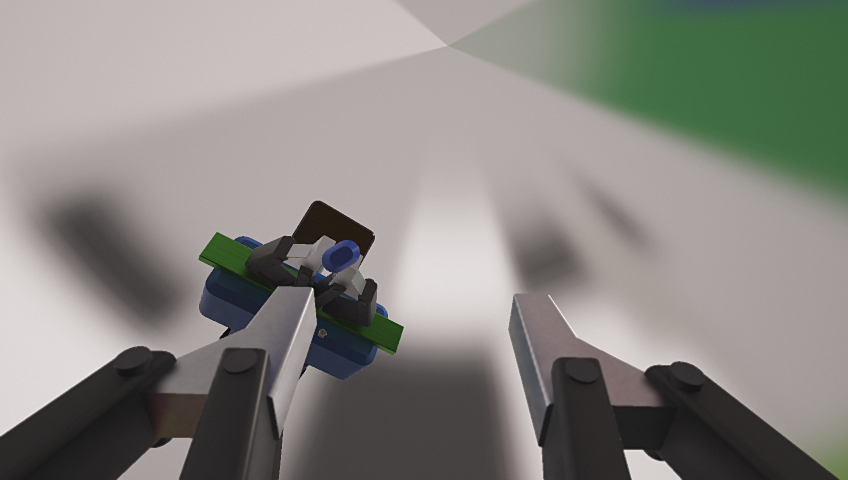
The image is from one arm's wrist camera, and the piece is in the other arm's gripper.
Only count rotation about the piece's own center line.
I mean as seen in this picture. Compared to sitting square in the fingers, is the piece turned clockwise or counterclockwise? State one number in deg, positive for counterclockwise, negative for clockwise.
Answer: -31
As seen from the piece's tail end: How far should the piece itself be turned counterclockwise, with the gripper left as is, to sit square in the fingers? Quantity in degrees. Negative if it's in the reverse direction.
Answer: -31
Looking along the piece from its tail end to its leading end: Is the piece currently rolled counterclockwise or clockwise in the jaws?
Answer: Counterclockwise
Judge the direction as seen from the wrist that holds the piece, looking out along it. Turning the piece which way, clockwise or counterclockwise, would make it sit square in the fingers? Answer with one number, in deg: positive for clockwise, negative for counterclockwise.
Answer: 31
